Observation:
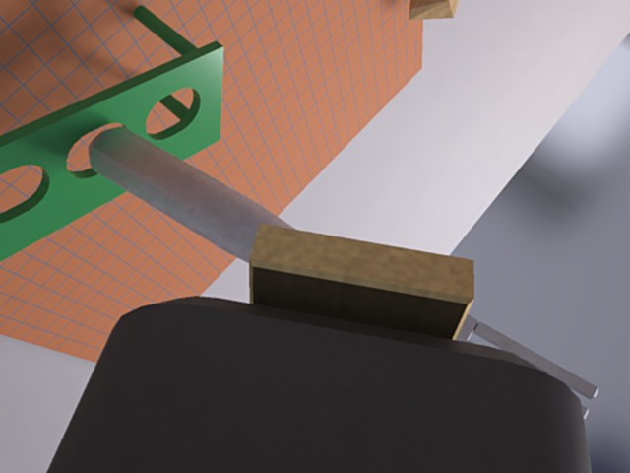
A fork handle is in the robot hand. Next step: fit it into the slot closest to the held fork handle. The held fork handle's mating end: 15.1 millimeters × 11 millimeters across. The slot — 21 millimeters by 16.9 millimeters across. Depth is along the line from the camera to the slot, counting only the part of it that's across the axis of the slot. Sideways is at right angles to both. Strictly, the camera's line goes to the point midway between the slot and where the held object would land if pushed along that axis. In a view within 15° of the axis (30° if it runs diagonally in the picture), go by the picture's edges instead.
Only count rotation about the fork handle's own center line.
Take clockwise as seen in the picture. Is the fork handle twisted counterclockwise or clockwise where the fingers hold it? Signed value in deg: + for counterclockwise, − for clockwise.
13

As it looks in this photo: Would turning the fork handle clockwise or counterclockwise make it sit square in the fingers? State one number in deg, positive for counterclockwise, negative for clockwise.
-13

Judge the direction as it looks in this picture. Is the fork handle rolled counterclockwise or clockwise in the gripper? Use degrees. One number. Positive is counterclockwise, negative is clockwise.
13
